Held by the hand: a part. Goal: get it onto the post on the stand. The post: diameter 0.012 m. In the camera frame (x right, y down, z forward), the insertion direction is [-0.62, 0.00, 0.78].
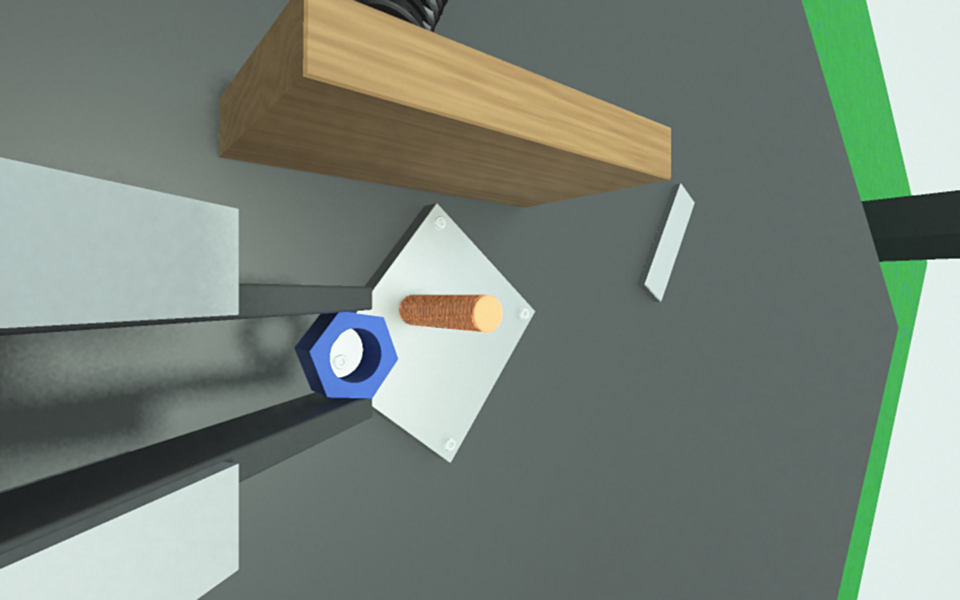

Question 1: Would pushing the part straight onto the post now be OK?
Not yet. Move the part 0.0146 m up in the image and 0.0467 m away from the camera. Then guide it straight on.
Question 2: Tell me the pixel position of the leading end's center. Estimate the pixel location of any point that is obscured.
(338, 351)
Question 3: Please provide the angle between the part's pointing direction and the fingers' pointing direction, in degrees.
55 degrees
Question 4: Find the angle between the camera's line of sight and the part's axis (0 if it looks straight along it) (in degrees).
24 degrees
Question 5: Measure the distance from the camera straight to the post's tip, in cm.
15.3 cm
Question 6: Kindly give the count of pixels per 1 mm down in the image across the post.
3.3
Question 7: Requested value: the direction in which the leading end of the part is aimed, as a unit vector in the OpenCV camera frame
[-0.62, 0.00, 0.78]
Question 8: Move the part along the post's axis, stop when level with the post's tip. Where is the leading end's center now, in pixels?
(338, 351)
